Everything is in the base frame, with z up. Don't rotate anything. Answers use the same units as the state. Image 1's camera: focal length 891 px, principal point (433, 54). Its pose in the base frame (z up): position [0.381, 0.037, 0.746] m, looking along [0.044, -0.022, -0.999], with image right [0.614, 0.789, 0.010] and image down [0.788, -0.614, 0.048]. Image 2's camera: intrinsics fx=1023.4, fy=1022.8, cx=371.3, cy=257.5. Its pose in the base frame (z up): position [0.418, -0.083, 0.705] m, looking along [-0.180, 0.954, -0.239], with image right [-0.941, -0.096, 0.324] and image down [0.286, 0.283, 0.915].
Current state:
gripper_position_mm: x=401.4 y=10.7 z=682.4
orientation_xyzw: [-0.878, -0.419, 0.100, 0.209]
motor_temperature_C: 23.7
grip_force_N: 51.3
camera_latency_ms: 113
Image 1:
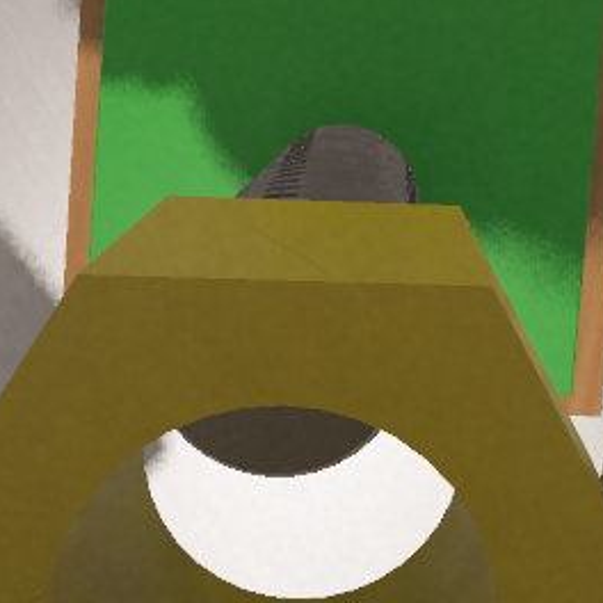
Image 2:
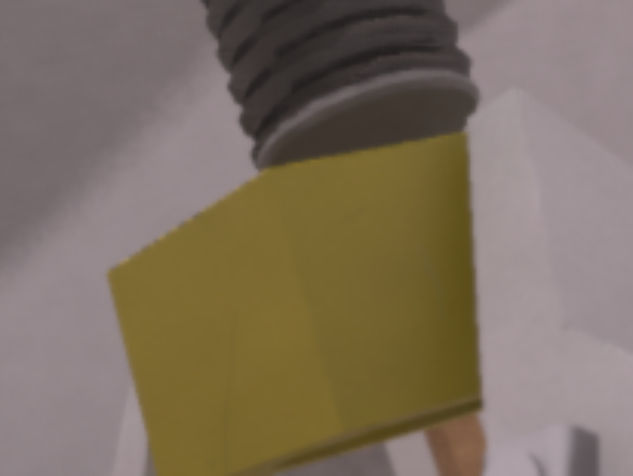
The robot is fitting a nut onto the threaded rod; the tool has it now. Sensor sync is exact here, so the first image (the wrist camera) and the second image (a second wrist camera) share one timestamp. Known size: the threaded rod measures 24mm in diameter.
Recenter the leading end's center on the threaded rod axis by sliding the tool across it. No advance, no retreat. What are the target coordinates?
x=395.6 y=11.1 z=682.4

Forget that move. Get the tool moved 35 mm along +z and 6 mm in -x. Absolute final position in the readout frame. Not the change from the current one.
x=395.4 y=10.7 z=717.4

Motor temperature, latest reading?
23.7 C
